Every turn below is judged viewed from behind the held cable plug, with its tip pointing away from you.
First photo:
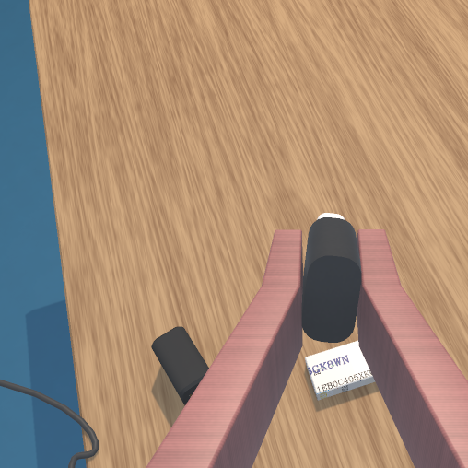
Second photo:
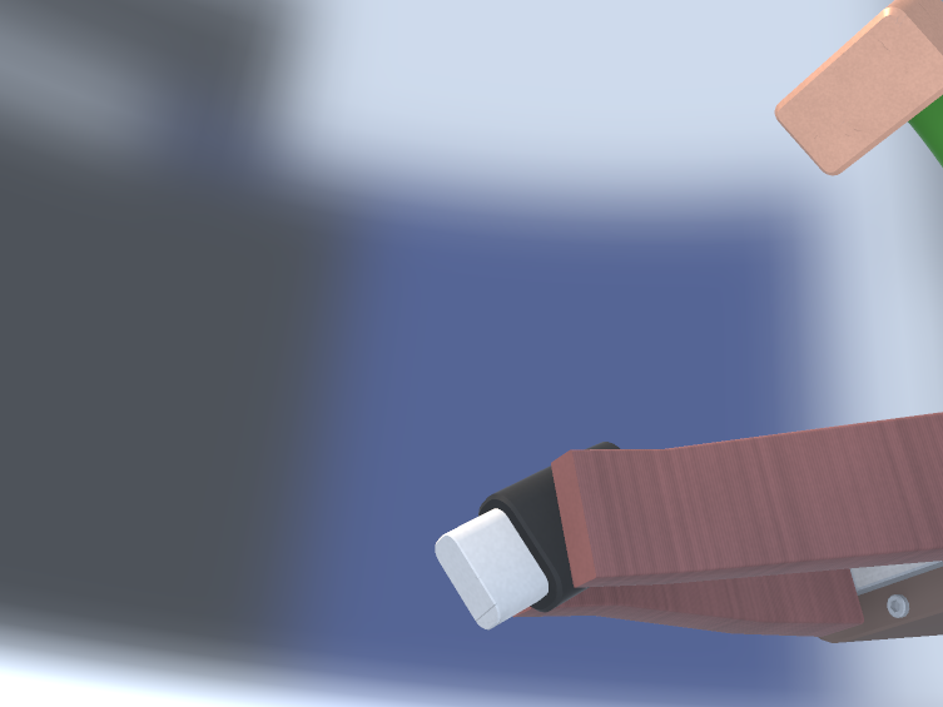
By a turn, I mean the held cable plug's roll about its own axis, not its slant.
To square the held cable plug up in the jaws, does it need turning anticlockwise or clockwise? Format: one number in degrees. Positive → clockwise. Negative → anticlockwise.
-7.1

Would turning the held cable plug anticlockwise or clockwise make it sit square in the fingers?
anticlockwise

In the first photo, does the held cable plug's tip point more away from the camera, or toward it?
away
